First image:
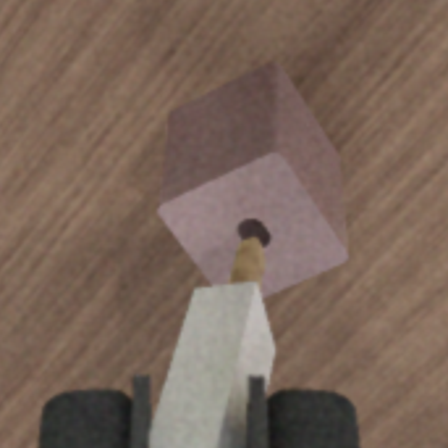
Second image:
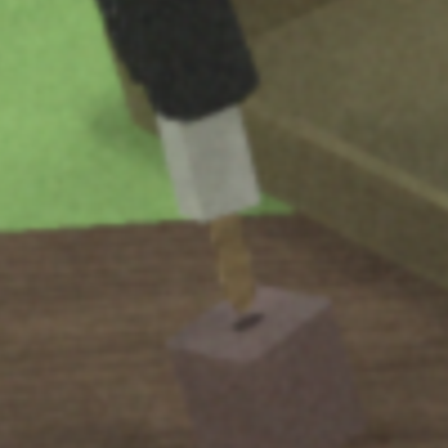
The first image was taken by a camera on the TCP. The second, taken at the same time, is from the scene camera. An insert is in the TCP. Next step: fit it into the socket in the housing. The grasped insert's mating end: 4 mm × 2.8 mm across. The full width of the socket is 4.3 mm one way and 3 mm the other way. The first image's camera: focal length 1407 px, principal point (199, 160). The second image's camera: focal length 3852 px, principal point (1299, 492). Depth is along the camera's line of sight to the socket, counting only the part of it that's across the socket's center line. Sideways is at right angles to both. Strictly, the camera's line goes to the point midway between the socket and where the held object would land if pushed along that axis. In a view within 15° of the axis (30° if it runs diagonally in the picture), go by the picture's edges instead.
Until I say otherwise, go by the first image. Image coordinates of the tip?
(254, 244)
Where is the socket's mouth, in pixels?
(254, 233)
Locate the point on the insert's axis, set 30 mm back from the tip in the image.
(207, 427)
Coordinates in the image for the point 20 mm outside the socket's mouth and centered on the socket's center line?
(253, 362)
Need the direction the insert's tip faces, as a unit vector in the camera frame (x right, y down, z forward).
[0.17, -0.48, 0.86]
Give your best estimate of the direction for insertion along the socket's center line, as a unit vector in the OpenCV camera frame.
[0.04, -0.56, 0.83]
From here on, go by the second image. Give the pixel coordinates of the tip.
(244, 310)
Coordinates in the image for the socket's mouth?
(248, 322)
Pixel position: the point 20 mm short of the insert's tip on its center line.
(208, 160)
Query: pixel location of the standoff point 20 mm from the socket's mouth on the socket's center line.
(204, 183)
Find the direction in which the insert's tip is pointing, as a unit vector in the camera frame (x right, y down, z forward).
[0.11, 0.91, 0.39]
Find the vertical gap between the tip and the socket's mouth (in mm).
1.9 mm
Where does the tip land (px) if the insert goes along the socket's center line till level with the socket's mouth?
(248, 322)
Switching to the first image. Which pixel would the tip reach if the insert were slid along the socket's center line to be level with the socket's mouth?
(254, 234)
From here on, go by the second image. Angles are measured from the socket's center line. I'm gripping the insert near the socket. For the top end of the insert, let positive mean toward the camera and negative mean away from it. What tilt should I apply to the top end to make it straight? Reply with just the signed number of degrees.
8.5
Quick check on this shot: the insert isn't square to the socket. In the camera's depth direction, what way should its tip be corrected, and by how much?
Away from the camera, 8.5°
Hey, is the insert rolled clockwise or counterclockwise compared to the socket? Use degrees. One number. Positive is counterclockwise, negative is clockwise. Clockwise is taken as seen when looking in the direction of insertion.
-16.1
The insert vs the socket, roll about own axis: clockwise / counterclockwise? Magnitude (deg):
Clockwise, 16.1°
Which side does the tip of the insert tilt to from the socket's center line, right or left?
Left
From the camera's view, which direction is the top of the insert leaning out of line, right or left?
Right
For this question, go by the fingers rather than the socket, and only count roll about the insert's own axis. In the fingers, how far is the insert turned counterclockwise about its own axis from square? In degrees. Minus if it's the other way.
+14.3
